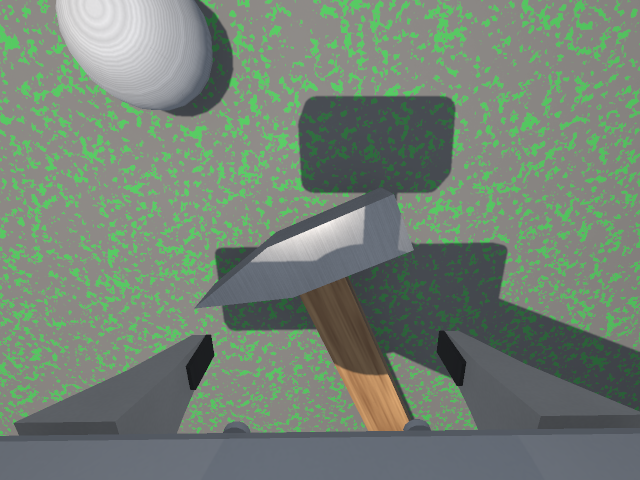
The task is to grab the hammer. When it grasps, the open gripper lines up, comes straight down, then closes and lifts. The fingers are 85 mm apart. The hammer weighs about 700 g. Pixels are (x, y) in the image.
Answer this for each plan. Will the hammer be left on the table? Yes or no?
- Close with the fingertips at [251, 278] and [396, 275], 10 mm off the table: Yes
